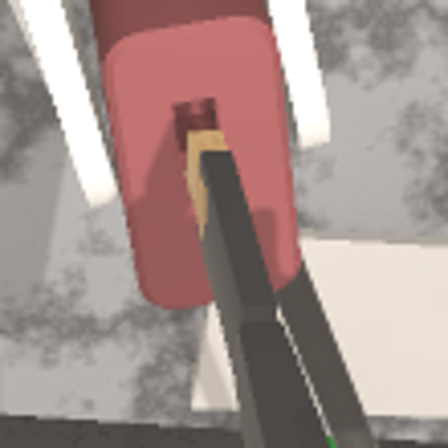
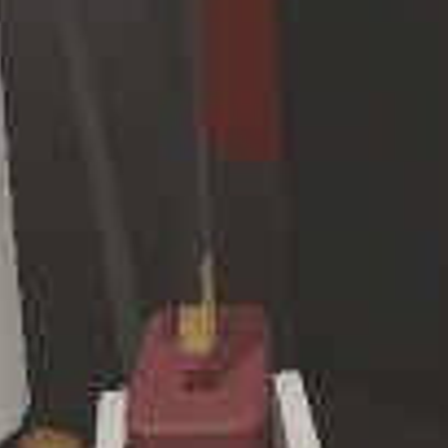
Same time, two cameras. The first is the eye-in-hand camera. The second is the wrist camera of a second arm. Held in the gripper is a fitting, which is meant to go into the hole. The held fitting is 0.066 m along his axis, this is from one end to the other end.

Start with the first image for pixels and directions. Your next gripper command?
Roll the fitting 9.0° anticlockwise, as seen from its tail end. Then guide it straight in.
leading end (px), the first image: (203, 152)
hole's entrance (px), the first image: (197, 127)
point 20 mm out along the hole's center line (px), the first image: (239, 293)
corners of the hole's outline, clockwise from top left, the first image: (173, 106), (213, 99), (220, 147), (180, 154)
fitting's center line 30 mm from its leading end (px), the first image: (279, 428)
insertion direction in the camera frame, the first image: [-0.15, -0.60, 0.79]
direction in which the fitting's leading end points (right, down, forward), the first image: [-0.16, -0.60, 0.79]
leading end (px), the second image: (199, 343)
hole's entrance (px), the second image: (201, 378)
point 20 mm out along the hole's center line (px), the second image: (188, 168)
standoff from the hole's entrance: 3.3 mm
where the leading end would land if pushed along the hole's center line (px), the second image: (201, 378)
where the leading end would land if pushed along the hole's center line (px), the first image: (197, 127)
